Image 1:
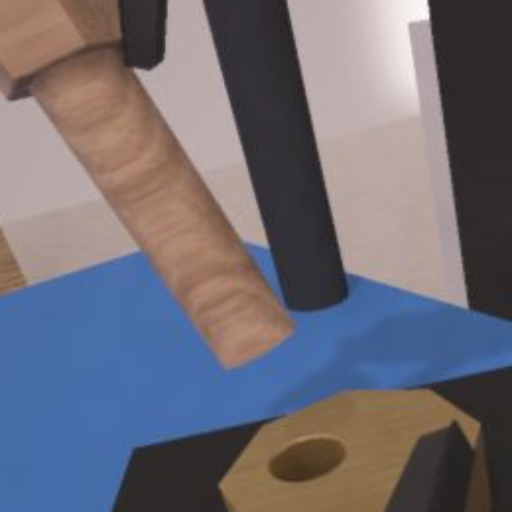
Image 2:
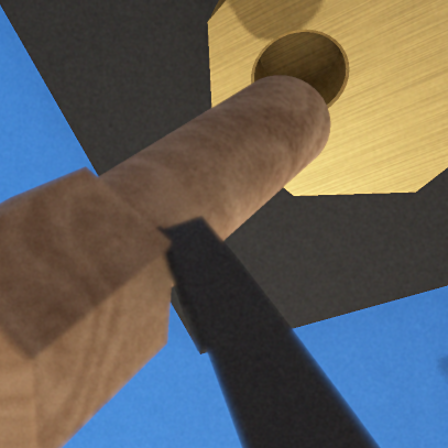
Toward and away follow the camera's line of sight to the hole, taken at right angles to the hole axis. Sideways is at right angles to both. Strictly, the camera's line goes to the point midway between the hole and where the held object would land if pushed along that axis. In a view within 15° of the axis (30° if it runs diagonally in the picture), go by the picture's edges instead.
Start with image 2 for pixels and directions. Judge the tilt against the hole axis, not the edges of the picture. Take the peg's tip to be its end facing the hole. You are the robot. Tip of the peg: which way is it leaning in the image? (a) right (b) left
a
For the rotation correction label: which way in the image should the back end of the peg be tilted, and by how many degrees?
Right, 19.9°
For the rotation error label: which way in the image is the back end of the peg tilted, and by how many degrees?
Left, 19.9°
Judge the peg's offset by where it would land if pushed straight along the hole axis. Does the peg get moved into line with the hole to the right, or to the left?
right
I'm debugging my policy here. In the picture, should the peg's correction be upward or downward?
Upward
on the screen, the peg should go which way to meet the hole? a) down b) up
b
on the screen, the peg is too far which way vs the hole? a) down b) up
a
